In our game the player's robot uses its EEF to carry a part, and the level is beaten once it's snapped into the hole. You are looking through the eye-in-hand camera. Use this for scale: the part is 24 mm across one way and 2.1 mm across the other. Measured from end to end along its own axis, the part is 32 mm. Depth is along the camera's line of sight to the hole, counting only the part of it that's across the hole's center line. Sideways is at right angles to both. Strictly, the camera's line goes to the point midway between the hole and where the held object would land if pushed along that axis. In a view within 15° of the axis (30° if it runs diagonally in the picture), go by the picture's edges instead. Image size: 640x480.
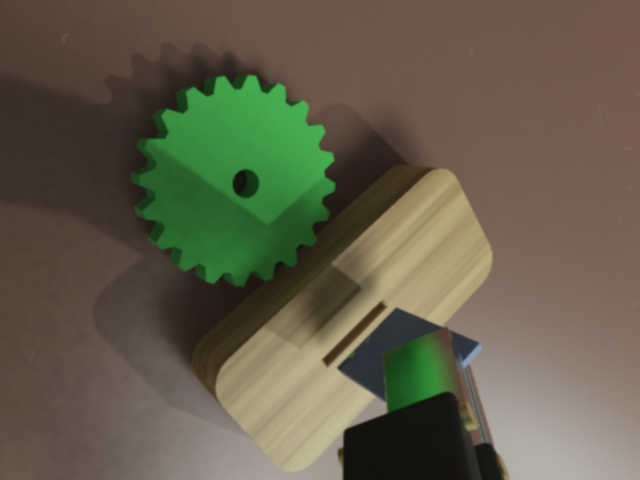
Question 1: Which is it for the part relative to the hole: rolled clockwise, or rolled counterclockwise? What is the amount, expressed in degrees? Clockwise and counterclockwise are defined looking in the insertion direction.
0°
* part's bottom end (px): (368, 339)
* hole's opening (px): (355, 332)
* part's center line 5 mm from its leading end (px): (379, 344)
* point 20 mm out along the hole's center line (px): (399, 355)
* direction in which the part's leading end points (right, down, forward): [-0.51, -0.17, 0.84]
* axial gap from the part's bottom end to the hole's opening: 6.2 mm
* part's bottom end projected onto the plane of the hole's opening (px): (355, 332)
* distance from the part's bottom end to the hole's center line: 0.1 mm
